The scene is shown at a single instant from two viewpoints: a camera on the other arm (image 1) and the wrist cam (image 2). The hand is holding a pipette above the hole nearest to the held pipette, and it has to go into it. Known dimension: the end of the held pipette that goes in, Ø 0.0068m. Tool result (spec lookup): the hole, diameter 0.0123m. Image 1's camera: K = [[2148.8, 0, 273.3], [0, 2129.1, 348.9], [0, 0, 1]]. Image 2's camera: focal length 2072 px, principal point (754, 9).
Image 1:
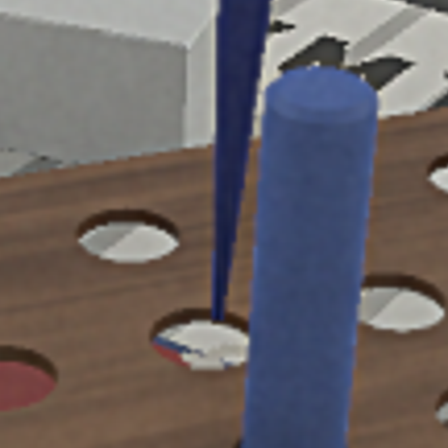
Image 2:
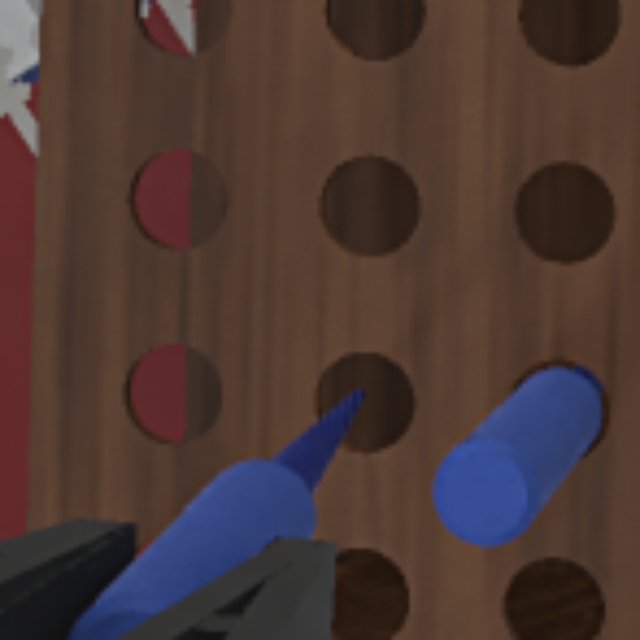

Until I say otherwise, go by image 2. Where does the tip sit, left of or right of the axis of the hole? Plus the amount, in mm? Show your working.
Tip at (359, 394), hole at (364, 402)
Gap along the axis ≈ 2.4 mm
Pushed straight in, it lands at (365, 390)
Its miss has a component of 0.2 px right
Scale that way ≈ 8.19 px/mm
Offset = 0.2 / 8.19 = 0.0 mm
So: 0.0 mm
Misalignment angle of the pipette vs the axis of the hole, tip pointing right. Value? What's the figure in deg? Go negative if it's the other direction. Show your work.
Tip at (359, 394)
50 mm back along its center line: (269, 503)
If it were straight, that would be at (217, 492)
The difference has a component of 51.2 px right
At about 10.32 px/mm, that's 51.2 / 10.32 = 5.0 mm
Its back end leans asin(5.0 / 50) = 6° that way, so its tip points left
So: -6
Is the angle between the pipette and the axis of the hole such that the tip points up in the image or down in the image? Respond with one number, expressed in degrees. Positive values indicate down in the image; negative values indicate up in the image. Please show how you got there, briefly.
Tip at (359, 394)
50 mm back along its center line: (269, 503)
If it were straight, that would be at (217, 492)
The difference has a component of 11.1 px down in the image
At about 10.56 px/mm, that's 11.1 / 10.56 = 1.1 mm
Its back end leans asin(1.1 / 50) = 1° that way, so its tip points up in the image
So: -1
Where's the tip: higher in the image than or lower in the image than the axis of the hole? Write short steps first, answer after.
Tip at (359, 394), hole at (364, 402)
Gap along the axis ≈ 2.4 mm
Pushed straight in, it lands at (365, 390)
Its miss has a component of 12.2 px up in the image
Scale that way ≈ 8.34 px/mm
Offset = 12.2 / 8.34 = 1.5 mm
So: Higher
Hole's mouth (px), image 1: (204, 337)
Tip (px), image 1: (217, 317)
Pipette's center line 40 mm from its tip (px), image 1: (244, 4)
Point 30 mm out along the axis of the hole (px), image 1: (216, 97)
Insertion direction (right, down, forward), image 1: [-0.06, 0.83, 0.56]
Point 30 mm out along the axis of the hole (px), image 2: (288, 456)
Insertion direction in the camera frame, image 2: [0.08, 0.00, 1.00]
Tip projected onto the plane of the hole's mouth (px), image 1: (216, 335)
